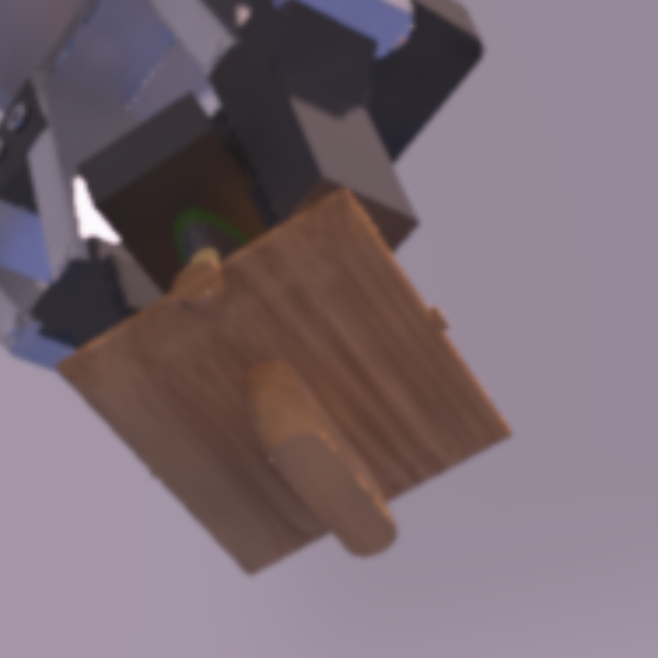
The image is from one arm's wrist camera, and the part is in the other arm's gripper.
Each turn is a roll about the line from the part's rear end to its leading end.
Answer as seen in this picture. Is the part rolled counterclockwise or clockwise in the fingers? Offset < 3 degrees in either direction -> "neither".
clockwise
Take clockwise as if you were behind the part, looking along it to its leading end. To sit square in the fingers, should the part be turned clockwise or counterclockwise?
clockwise
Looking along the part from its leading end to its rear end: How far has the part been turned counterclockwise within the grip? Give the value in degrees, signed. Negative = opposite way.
-24
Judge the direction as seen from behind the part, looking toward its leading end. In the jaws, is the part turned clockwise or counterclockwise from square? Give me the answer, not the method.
counterclockwise
